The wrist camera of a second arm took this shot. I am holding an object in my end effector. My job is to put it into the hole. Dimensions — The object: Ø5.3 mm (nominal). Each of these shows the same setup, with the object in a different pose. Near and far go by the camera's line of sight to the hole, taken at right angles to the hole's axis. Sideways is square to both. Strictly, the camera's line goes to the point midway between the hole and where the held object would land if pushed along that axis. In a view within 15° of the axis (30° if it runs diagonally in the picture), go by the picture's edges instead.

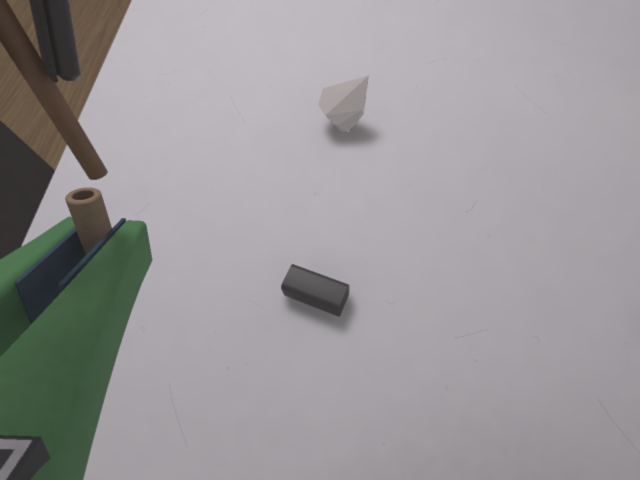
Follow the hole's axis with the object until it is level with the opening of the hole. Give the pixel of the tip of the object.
(104, 195)

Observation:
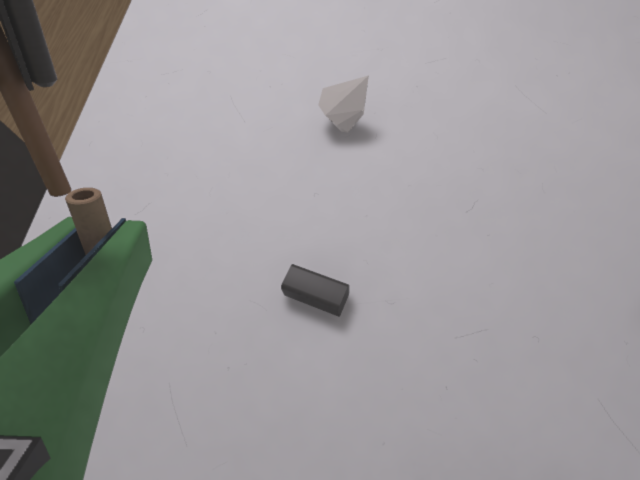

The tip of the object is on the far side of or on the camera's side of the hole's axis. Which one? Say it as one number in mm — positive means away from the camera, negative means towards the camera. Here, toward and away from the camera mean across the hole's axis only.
-5.1

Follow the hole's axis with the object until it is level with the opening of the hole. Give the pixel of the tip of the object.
(66, 207)

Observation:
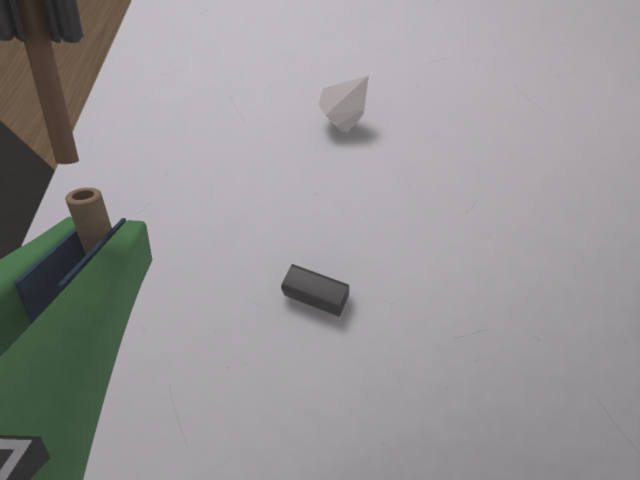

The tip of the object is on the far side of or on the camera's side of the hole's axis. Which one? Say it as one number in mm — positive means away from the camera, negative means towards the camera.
-5.4

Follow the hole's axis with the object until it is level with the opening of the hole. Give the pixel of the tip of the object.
(82, 204)

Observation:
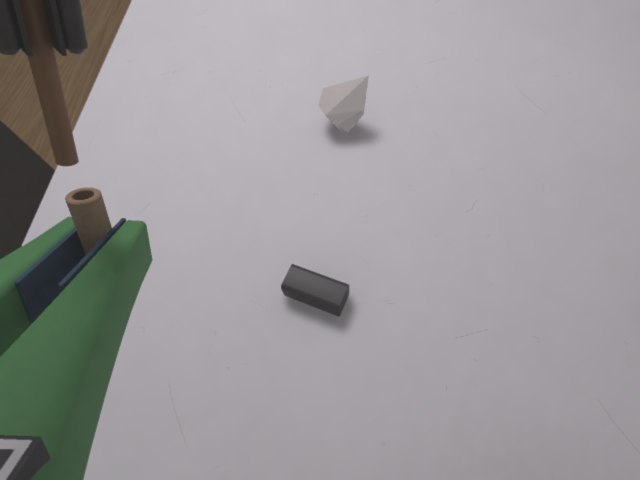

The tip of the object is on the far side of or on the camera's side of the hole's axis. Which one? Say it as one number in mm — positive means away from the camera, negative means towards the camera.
-2.9

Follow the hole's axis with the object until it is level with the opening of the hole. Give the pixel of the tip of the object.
(80, 200)

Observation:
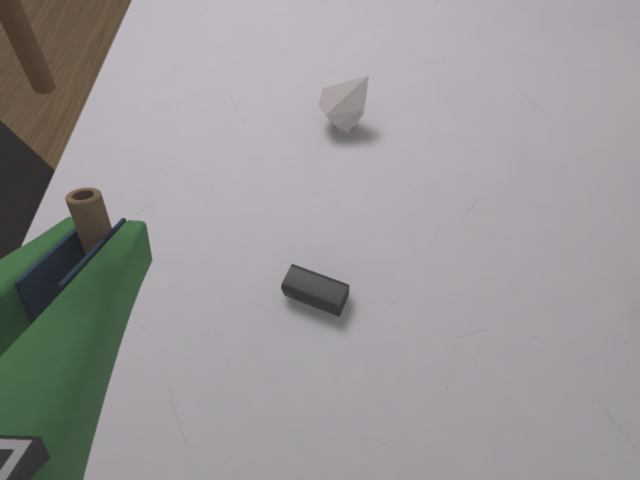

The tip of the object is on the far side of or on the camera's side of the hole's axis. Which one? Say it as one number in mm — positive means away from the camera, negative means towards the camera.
5.9

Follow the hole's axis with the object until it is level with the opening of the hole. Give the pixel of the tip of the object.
(78, 185)

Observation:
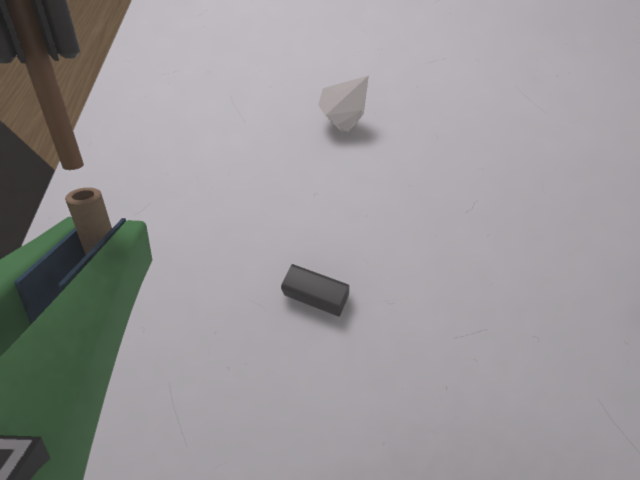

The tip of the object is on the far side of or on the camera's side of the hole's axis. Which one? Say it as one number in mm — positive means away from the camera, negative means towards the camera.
0.0

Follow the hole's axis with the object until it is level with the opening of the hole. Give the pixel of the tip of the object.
(83, 194)

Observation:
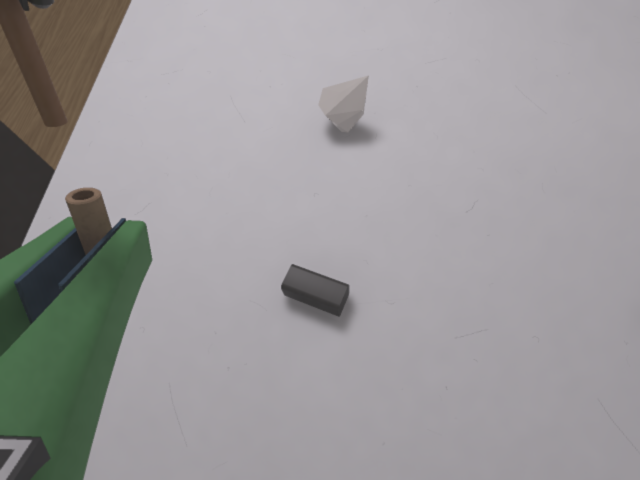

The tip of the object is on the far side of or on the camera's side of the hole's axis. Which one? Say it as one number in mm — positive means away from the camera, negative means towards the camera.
1.1

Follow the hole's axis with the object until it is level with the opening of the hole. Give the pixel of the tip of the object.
(80, 193)

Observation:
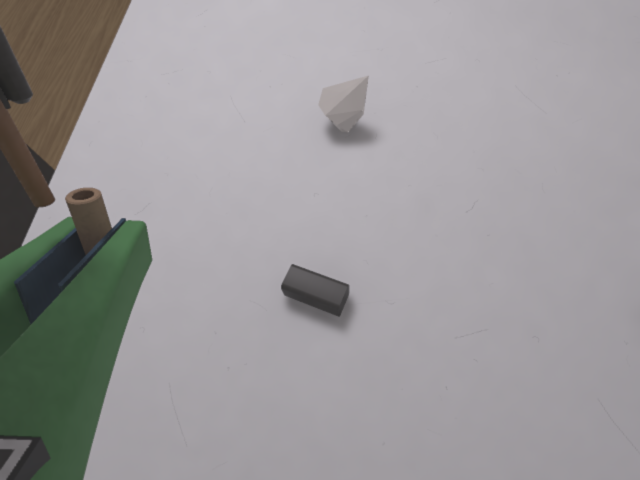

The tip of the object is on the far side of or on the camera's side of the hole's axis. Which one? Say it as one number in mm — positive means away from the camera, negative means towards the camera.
-0.4

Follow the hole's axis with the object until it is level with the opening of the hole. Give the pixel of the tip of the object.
(45, 203)
